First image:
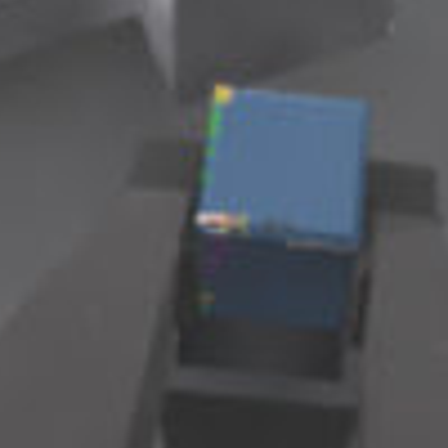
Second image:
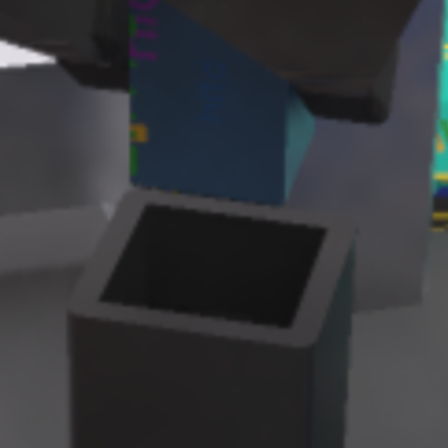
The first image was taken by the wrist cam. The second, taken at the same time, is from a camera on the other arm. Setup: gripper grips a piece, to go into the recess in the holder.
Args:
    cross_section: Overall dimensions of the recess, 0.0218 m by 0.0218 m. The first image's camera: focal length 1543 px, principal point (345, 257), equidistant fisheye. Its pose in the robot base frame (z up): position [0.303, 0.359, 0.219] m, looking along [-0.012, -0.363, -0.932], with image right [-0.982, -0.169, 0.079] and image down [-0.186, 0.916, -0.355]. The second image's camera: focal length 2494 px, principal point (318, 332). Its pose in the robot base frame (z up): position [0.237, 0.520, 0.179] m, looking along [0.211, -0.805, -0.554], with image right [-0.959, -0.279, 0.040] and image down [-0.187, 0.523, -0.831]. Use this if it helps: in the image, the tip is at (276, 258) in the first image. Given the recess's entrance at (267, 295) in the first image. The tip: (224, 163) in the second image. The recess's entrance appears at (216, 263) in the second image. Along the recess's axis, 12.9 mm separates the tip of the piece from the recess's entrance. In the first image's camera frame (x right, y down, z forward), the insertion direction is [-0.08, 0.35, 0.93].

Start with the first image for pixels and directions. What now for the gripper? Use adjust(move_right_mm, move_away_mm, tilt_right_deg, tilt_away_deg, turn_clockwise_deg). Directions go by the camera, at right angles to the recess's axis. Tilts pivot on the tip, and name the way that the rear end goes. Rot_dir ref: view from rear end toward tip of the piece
adjust(-0.6, -0.3, 0, 0, 0)
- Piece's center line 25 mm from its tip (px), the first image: (284, 176)
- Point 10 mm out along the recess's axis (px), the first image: (270, 268)
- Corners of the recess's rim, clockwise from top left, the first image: (194, 209), (356, 226), (343, 383), (175, 365)
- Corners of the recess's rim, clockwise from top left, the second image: (146, 202), (328, 227), (290, 329), (97, 301)
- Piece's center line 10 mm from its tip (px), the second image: (225, 82)
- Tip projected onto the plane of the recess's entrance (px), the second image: (221, 263)
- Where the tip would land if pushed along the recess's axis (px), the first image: (272, 293)
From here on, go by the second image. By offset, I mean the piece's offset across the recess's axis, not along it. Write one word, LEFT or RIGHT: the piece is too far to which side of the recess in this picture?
RIGHT
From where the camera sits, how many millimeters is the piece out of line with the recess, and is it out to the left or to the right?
0.7 mm, to the right
